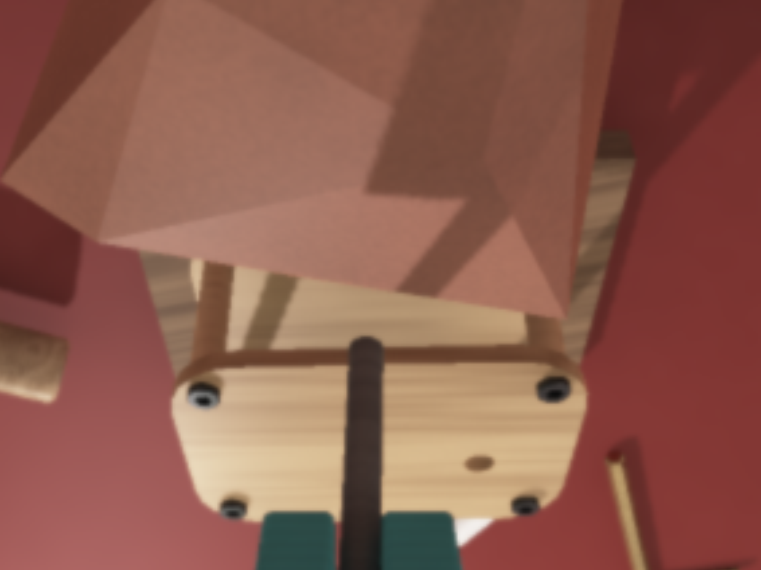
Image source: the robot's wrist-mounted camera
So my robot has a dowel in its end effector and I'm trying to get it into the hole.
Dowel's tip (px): (366, 348)
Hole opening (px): (479, 463)
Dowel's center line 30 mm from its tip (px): (360, 554)
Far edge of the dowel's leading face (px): (367, 360)
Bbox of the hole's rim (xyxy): [463, 455, 494, 471]
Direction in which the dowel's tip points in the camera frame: [0.05, -0.75, 0.67]
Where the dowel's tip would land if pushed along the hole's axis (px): (366, 325)
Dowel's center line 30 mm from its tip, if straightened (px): (369, 565)
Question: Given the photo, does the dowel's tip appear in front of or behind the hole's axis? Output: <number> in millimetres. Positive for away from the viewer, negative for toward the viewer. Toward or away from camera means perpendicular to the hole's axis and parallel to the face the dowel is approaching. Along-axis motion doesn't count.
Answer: -34.8
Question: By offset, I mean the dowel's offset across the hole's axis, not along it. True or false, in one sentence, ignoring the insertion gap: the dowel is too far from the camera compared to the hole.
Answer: False, it is not too far from the camera.
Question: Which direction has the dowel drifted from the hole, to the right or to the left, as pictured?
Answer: It has drifted to the left.
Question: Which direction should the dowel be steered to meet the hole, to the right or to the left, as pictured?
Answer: It should be steered to the right.
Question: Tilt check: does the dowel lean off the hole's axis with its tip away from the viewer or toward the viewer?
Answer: Away
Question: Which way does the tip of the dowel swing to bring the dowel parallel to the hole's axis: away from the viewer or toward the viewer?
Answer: Toward
